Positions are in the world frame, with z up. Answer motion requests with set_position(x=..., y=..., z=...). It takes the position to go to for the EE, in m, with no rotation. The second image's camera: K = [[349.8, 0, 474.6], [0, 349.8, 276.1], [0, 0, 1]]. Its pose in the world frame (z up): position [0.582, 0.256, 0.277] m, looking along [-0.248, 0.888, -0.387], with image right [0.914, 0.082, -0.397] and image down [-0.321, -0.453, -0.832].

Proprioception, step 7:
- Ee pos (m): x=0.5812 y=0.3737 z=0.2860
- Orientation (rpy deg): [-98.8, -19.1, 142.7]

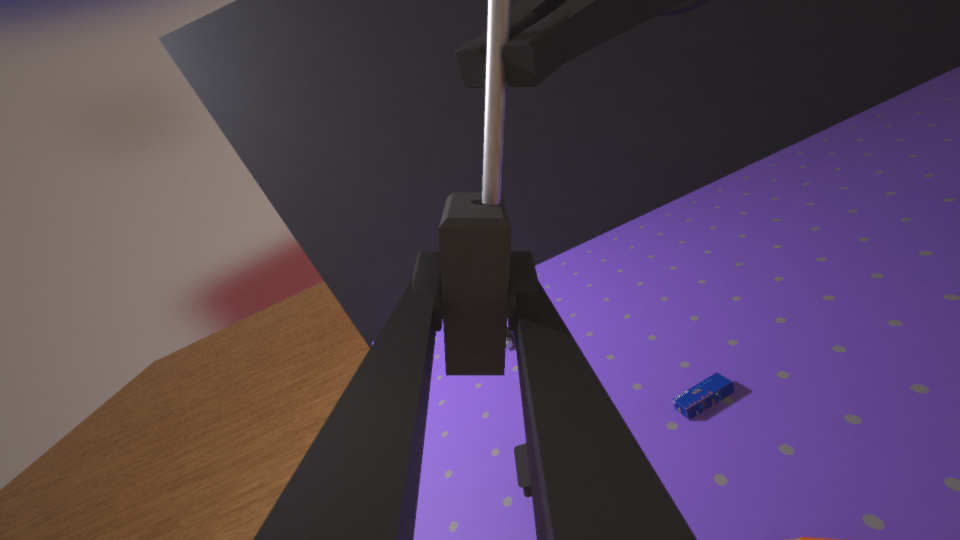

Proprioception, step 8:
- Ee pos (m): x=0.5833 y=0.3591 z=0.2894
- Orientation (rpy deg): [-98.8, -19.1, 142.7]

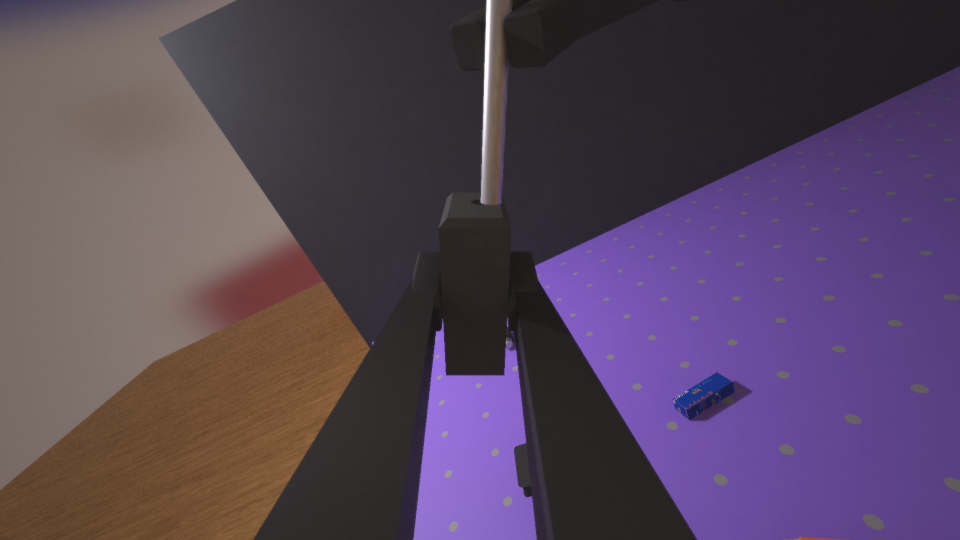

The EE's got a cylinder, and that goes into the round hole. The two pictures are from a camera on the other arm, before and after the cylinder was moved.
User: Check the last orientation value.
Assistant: [-98.8, -19.1, 142.7]
